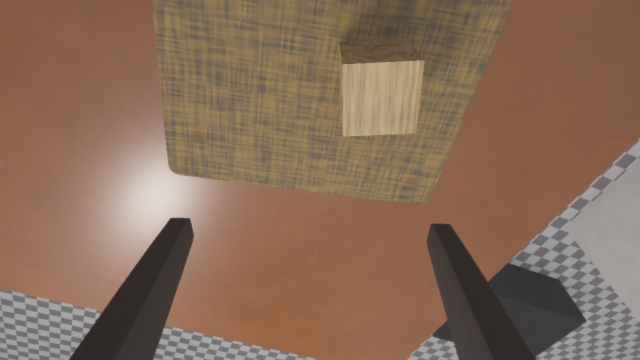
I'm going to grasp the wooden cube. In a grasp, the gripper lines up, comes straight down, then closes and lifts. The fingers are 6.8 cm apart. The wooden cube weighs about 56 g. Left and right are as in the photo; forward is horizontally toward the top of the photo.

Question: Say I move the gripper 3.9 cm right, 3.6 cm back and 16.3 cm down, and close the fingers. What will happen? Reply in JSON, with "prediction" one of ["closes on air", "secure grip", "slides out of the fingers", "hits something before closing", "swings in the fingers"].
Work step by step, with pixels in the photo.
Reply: Open fingertips: (322, 107) and (418, 110)
Their height above the table: 0.7 cm
Way in: clear.
The fingers overlap it by 3.8 cm from their tips.
Width at the pads: 4.5 cm
Once gripped, the pads press on it head-on.
Weight: about 56 g
Center of mass: (376, 86), 2.2 cm horizontally from the middle of where it's gripped
The pads can hold that.
Answer: {"prediction": "secure grip"}
